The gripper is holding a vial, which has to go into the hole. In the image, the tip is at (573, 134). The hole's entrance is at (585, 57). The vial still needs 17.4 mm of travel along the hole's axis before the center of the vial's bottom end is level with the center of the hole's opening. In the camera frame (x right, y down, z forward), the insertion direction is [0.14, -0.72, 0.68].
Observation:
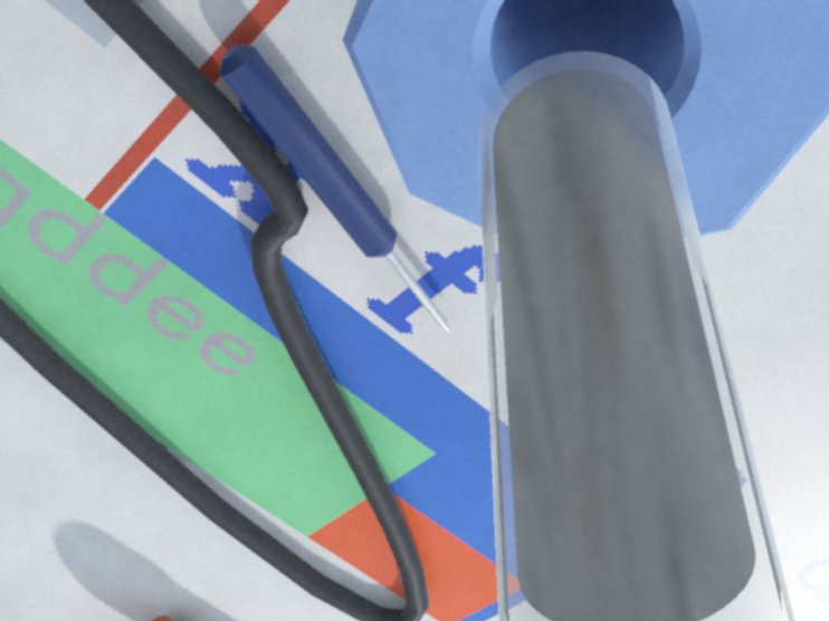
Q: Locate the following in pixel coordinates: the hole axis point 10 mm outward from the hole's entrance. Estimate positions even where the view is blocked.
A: (581, 100)
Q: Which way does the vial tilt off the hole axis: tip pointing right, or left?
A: left
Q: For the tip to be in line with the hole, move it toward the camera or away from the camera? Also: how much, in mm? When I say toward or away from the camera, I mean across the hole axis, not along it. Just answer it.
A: 0.0 mm
